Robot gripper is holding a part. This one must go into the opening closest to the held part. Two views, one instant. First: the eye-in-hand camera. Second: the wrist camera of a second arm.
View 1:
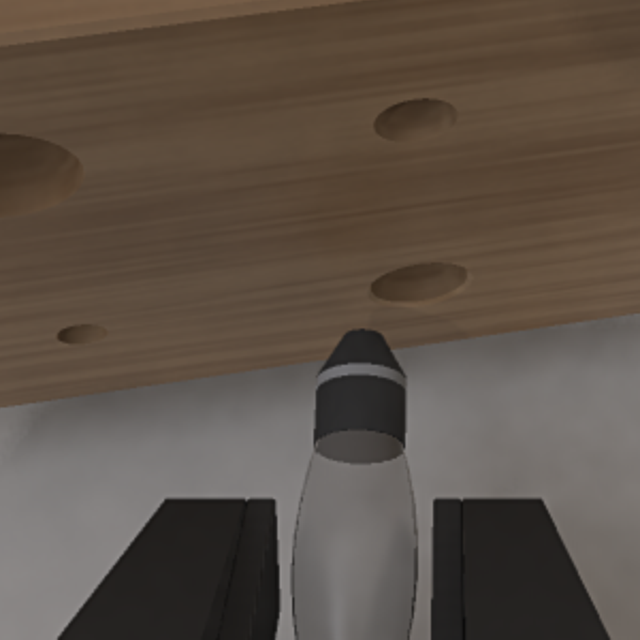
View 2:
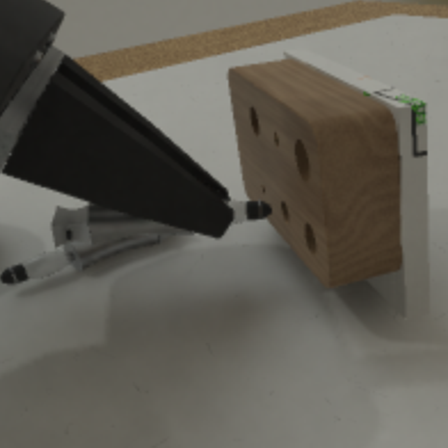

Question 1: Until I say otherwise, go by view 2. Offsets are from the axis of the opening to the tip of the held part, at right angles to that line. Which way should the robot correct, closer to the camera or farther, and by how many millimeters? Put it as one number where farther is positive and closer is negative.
-4 mm
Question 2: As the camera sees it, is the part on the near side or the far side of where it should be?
the far side
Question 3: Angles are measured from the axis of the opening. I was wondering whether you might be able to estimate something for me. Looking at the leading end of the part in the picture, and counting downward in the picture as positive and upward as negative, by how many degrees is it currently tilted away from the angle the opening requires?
+7°
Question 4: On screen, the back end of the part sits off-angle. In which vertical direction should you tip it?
Down
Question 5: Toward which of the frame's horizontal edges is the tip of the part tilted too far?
Toward the bottom edge
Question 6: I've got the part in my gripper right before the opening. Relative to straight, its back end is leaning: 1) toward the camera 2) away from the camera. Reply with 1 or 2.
2
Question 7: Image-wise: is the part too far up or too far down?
Too far up
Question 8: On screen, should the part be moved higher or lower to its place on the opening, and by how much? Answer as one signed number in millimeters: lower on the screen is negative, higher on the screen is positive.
-2 mm
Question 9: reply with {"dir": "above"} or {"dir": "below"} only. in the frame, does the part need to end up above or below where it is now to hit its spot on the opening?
{"dir": "below"}
